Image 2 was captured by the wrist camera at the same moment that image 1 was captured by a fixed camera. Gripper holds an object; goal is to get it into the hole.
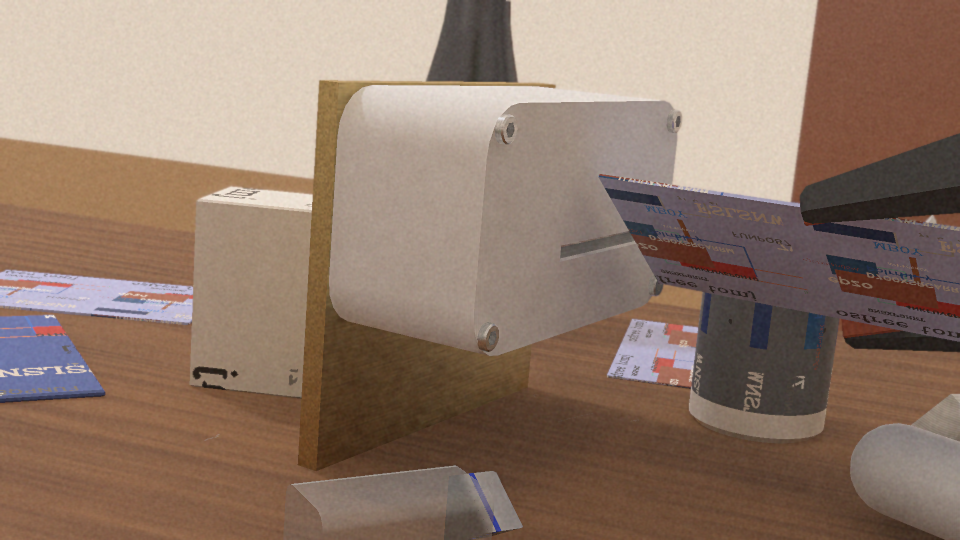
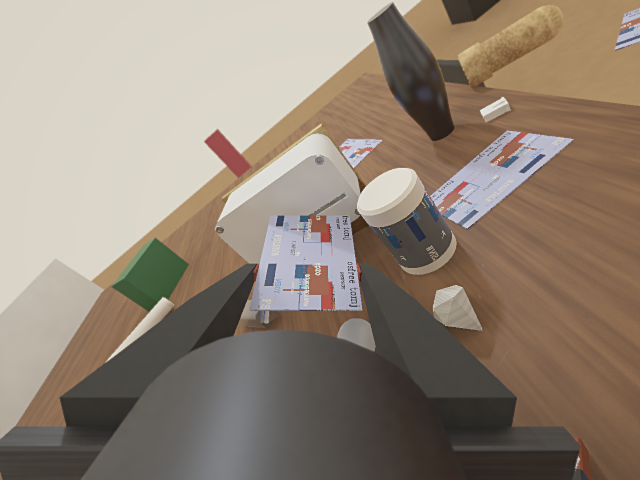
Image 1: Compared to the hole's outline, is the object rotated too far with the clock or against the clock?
with
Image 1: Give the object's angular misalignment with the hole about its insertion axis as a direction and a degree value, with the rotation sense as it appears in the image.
clockwise 36 deg
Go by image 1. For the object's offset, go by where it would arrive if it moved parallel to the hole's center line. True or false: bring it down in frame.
True
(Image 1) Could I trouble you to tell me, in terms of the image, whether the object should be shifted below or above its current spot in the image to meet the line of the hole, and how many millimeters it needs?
Below, 3 mm
